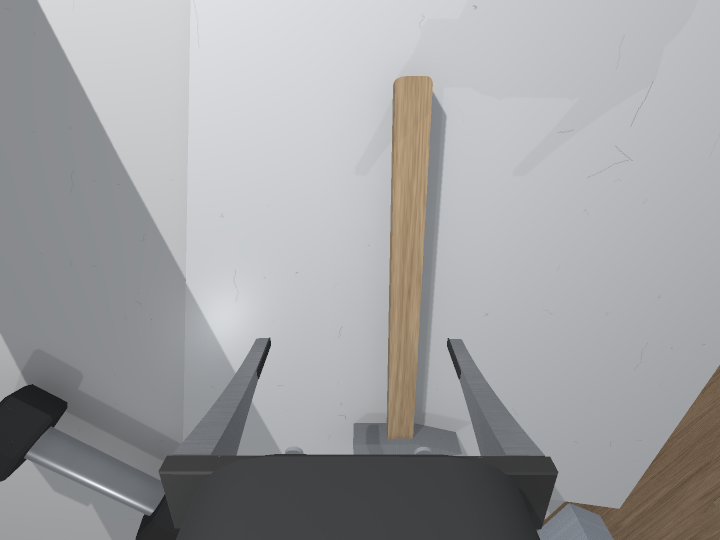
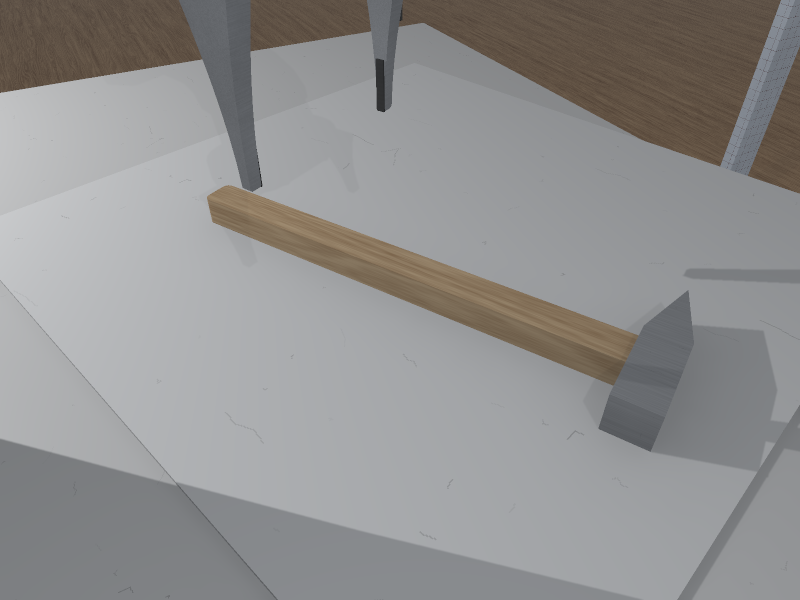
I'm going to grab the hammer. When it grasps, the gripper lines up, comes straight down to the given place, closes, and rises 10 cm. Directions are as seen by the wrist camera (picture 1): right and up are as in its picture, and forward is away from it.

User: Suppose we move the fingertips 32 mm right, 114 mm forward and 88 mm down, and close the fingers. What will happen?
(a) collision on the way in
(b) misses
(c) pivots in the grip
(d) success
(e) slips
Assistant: b

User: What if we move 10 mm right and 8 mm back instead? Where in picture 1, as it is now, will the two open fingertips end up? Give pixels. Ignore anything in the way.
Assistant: (288, 344) and (472, 344)

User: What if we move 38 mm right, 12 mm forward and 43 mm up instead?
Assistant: (352, 250) and (517, 251)

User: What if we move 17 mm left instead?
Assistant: (234, 341) and (410, 341)

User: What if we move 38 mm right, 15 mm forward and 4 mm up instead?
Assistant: (353, 328) and (516, 328)

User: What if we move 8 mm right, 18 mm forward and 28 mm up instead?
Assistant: (294, 279) and (455, 280)

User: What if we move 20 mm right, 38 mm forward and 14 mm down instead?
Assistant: (321, 353) and (467, 353)

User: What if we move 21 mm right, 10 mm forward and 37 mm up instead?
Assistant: (318, 262) and (484, 263)

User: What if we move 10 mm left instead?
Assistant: (250, 340) and (426, 341)
